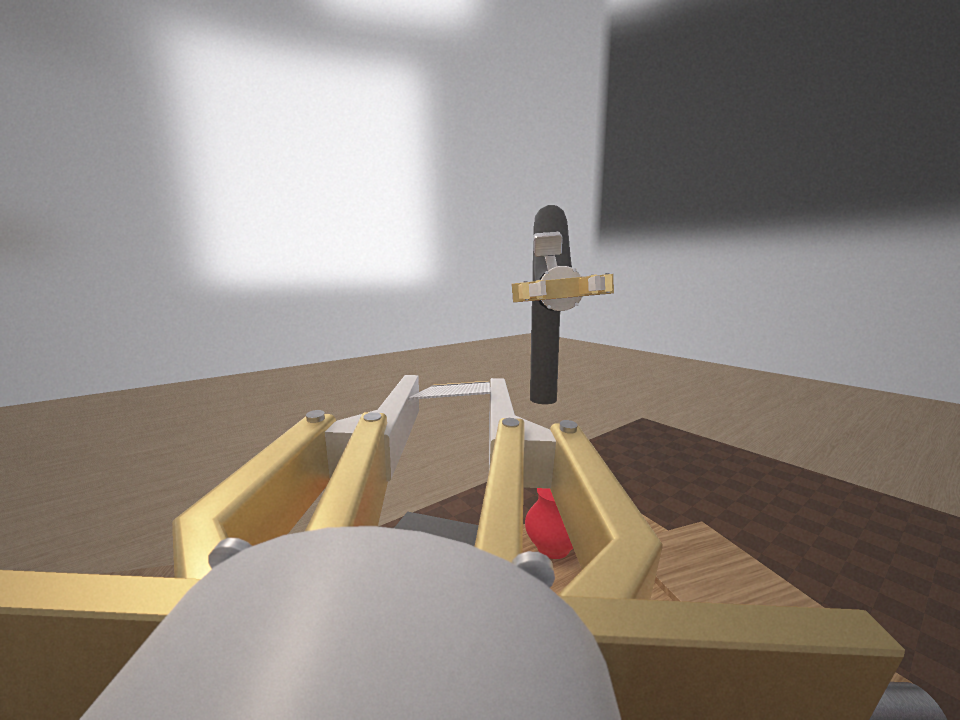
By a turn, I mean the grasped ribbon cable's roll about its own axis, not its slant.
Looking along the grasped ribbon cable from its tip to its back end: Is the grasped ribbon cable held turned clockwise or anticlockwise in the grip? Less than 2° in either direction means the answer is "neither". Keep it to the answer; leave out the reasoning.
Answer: clockwise

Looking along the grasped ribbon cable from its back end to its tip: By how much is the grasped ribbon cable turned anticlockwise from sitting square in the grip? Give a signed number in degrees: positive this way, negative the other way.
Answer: +6

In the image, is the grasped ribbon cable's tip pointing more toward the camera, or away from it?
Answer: away
